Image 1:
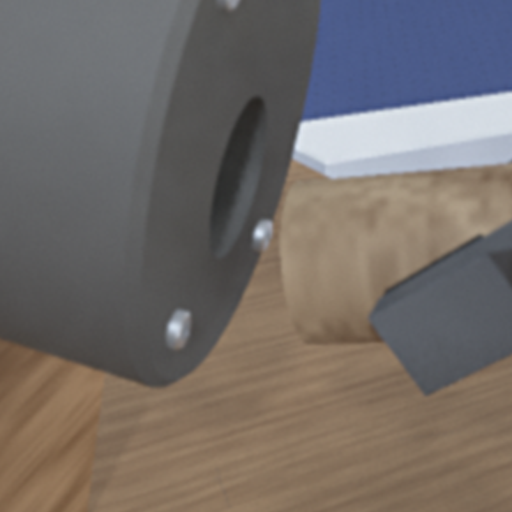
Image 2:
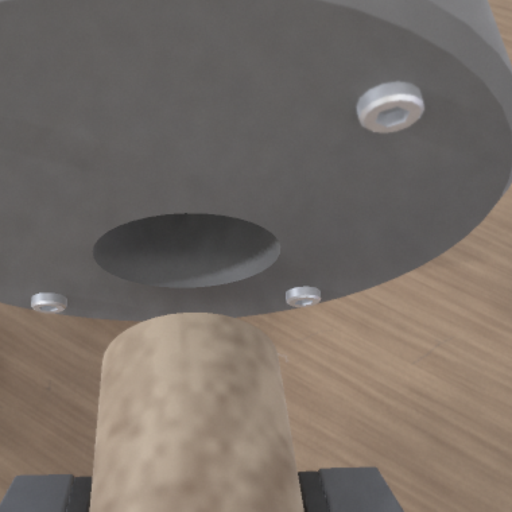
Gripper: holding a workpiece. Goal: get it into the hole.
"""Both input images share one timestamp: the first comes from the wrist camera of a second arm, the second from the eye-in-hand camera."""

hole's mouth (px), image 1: (239,177)
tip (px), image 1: (306,262)
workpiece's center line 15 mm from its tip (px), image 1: (415,256)
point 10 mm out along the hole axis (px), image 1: (309,195)
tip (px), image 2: (190,366)
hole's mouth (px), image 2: (186,255)
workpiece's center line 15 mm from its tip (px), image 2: (195,487)
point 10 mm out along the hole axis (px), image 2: (188,336)
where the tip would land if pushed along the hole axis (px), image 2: (188,283)
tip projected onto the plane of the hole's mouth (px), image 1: (229,241)
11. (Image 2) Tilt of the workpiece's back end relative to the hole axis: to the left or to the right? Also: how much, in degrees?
right, 1°
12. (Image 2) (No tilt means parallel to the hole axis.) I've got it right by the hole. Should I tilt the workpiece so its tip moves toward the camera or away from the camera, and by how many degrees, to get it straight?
Tip toward the camera, 19°
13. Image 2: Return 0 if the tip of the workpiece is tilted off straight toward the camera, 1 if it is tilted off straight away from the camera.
1
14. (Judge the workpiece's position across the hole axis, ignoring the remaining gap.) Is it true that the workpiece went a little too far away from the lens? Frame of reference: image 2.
Yes
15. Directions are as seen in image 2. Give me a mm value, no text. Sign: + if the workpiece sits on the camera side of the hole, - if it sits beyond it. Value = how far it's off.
-9.7
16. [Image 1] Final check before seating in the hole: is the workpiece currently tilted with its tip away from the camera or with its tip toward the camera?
It is tilted with its tip 7° away from the camera.
